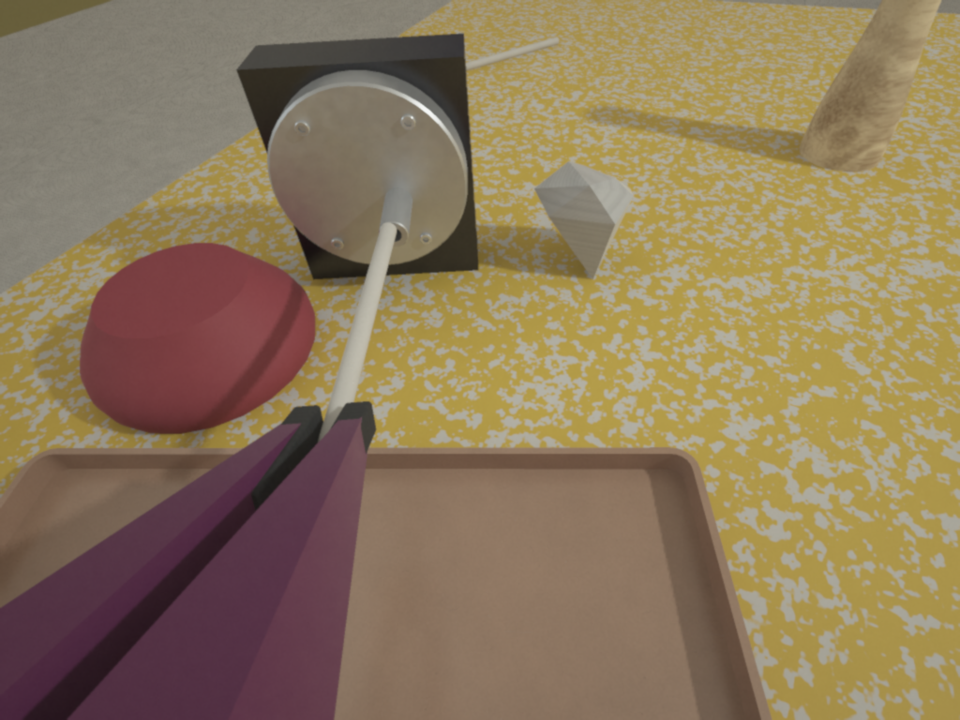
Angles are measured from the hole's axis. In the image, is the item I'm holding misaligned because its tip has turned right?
Yes

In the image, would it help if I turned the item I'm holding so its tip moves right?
No

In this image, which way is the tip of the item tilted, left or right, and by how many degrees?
Right, 3 degrees

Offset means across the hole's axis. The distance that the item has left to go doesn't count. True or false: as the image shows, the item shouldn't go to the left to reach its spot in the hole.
True

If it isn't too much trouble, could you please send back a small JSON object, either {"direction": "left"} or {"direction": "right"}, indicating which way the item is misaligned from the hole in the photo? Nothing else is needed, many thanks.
{"direction": "left"}

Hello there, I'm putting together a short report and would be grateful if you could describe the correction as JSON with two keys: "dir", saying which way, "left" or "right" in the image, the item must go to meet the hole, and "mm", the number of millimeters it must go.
{"dir": "right", "mm": 2.1}

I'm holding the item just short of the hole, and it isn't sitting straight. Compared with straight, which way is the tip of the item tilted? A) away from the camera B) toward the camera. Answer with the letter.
A

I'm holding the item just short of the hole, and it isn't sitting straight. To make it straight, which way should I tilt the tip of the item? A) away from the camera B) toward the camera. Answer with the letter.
B

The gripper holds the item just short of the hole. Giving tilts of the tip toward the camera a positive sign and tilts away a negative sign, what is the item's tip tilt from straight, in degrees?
-2°

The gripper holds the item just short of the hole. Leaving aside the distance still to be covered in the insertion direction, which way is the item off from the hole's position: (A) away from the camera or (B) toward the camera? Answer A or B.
B
